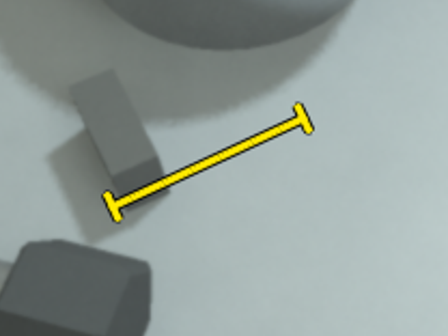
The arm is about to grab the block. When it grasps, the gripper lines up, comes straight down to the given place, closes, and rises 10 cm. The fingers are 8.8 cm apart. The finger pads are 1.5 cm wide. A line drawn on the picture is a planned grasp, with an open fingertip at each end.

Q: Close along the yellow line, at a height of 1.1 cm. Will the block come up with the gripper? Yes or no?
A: No
